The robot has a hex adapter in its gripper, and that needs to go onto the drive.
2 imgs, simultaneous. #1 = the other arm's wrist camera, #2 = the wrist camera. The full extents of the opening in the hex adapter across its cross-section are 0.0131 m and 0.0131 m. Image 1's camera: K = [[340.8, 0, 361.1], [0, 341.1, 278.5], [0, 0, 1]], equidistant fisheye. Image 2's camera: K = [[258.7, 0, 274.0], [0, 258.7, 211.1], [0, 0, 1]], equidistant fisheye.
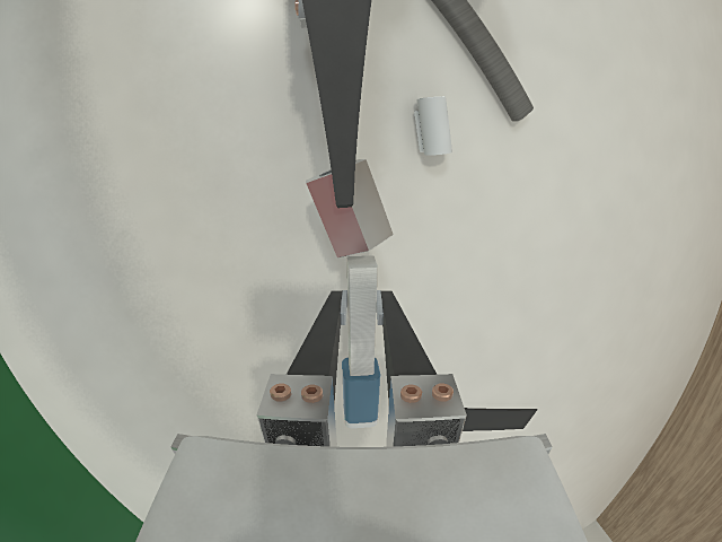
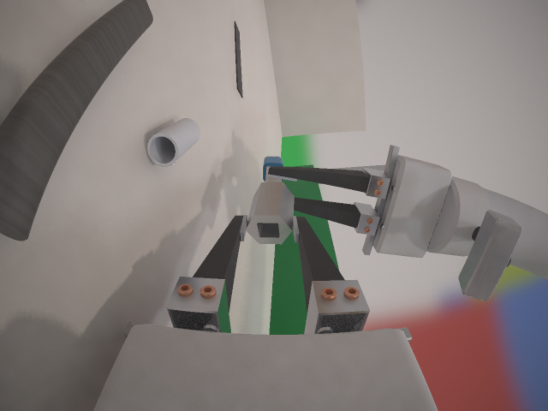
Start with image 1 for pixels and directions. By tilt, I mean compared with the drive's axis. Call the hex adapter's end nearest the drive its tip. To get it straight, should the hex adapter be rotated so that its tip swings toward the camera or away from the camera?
Away from the camera

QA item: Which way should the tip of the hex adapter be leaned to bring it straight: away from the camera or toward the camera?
The tip should be leaned 3° away from the camera.

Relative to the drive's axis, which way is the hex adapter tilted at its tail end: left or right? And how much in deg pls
Left, 21°

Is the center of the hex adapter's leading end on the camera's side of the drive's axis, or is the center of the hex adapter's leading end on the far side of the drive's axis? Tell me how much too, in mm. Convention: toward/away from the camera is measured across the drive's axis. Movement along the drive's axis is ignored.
0.0 mm

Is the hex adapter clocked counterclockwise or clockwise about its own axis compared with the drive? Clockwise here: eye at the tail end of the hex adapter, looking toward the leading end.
Counterclockwise

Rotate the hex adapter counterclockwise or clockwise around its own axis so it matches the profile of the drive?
Clockwise
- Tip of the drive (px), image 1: x=361, y=261
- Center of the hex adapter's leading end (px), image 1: x=362, y=242
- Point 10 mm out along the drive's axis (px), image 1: x=362, y=241
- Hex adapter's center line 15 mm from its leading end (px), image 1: x=350, y=210
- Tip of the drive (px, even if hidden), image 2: x=273, y=192
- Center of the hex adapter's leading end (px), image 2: x=273, y=196
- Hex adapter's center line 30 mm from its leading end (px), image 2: x=269, y=226
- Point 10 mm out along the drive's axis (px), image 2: x=273, y=196
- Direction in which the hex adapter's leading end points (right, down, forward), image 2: [0.09, -0.67, 0.74]
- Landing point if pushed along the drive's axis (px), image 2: x=273, y=192
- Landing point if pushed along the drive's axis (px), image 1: x=362, y=261
